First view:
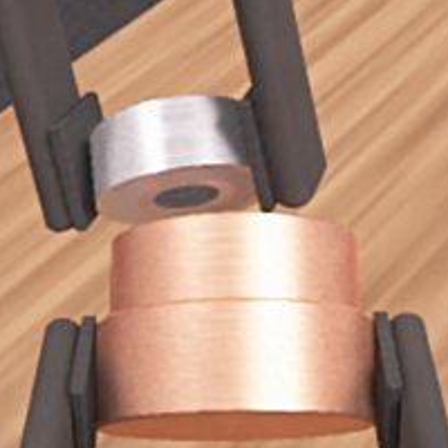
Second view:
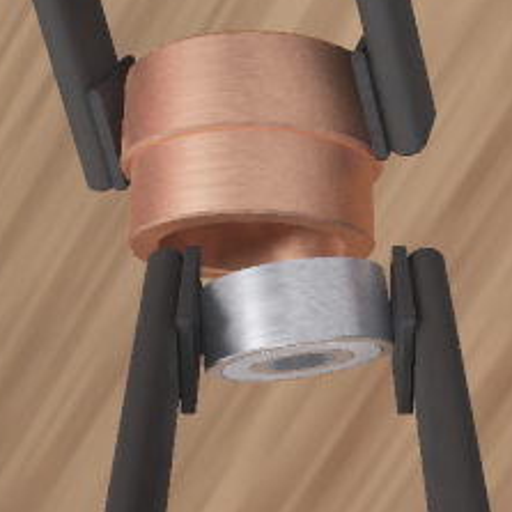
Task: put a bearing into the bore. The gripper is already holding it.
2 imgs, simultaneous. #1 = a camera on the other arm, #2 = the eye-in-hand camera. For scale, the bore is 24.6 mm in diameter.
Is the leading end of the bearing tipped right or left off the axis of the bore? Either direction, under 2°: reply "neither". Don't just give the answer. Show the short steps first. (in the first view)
Leading end at (186, 196)
10 mm back along its center line: (177, 128)
If it were straight, that would be at (186, 126)
The difference has a component of 9.0 px left
At about 7.26 px/mm, that's 9.0 / 7.26 = 1.2 mm
Its tail end leans asin(1.2 / 10) = 7° that way, so its leading end points right
=> Right

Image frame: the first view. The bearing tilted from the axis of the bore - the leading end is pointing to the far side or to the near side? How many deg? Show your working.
Leading end at (186, 196)
10 mm back along its center line: (177, 128)
If it were straight, that would be at (186, 126)
The difference has a component of 1.3 px to the far side
At about 2.32 px/mm, that's 1.3 / 2.32 = 0.6 mm
Its tail end leans asin(0.6 / 10) = 3° that way, so its leading end points to the near side
=> Near side, 3°

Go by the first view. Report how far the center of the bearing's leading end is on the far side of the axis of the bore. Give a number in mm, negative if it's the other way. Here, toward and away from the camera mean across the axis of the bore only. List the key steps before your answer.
The first view: leading end at (186, 196), bore at (234, 242)
The second view: leading end at (290, 284), bore at (251, 249)
Let g be the gap along the axis, d the offset away from the first view's camera, and s the offset to the right in the first view
s ≈ -6.4 mm
In the first view it looks 6.1 mm out along the axis: 0.97 g - 0.23 d = 6.1
In the second view it looks 4.3 mm out along the axis: 0.96 g + 0.25 d + 0.1 s = 4.3
Solving: g = 5.7 mm, d = -2.3 mm
=> -2.3

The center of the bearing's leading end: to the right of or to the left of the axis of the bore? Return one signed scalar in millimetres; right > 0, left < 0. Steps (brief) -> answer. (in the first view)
Leading end at (186, 196), bore at (234, 242)
Gap along the axis ≈ 5.8 mm
Pushed straight in, it lands at (186, 239)
Its miss has a component of 47.9 px left
Scale that way ≈ 7.49 px/mm
Offset = 47.9 / 7.49 = 6.4 mm
=> -6.4

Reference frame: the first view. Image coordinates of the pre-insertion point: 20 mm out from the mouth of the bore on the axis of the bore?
(232, 102)

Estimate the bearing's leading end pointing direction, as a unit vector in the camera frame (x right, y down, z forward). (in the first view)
[0.14, 0.89, -0.44]

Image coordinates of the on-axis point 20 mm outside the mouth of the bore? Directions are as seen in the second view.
(249, 406)

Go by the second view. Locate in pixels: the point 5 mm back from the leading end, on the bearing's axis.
(296, 324)

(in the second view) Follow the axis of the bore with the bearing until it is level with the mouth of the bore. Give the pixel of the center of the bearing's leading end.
(290, 240)

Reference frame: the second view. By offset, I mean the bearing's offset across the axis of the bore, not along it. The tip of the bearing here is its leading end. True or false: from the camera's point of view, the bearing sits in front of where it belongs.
True

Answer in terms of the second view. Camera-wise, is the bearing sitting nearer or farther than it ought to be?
nearer
